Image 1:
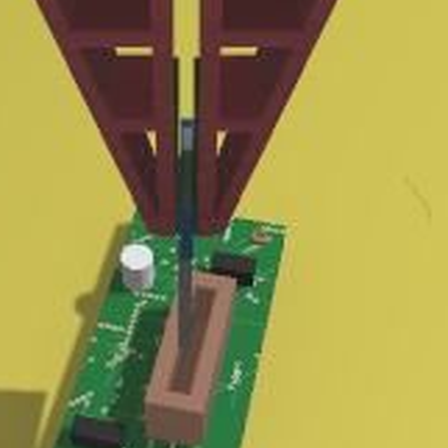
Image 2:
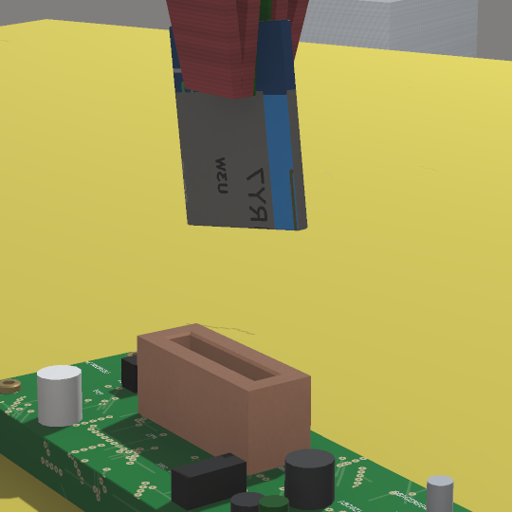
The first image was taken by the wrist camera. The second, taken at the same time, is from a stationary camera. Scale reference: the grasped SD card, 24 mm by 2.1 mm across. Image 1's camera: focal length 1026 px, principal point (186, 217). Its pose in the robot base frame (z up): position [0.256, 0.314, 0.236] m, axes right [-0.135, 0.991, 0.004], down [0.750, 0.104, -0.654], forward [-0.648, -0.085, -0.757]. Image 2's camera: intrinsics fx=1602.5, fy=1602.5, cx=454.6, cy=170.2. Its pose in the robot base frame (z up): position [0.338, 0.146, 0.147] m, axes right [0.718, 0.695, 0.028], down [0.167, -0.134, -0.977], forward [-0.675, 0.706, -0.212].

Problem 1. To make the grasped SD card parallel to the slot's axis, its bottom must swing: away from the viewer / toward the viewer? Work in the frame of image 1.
Away
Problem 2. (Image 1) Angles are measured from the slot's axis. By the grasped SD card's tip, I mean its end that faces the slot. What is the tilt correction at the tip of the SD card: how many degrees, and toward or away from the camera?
8° away from the camera
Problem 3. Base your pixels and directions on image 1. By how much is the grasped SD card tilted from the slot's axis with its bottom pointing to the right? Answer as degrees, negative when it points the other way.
-1
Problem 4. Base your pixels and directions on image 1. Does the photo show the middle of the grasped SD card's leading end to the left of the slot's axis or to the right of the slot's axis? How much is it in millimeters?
Left, 1.7 mm
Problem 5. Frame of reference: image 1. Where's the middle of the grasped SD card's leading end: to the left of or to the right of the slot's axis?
Left
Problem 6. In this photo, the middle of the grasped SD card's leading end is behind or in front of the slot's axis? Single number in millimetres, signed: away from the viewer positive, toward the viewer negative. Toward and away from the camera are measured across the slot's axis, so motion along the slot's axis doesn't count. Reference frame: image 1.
-7.3
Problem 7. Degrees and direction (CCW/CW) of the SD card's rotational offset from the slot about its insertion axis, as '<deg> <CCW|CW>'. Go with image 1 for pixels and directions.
13 CCW
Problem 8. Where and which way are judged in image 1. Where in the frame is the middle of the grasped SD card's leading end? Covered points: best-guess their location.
(184, 298)
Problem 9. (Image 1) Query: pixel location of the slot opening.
(192, 337)
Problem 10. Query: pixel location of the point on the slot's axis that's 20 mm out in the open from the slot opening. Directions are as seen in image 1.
(193, 277)
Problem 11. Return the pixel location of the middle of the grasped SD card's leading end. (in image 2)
(246, 227)
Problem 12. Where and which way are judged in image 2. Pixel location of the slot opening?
(221, 355)
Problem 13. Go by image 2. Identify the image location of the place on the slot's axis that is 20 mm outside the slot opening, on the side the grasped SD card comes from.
(220, 236)
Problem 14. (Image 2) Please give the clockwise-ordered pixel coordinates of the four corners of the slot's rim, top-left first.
(167, 337), (189, 332), (278, 374), (255, 379)
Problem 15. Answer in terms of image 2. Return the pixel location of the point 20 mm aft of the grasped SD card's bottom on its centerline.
(234, 100)
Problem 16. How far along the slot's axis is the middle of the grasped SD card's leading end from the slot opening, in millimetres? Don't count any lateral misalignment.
23.2 mm
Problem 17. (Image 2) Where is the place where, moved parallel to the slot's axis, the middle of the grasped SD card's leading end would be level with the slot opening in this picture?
(246, 367)
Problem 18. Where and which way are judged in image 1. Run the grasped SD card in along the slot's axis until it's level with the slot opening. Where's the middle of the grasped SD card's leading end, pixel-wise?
(183, 367)
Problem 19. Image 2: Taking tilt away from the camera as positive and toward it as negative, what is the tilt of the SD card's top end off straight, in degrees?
+6°
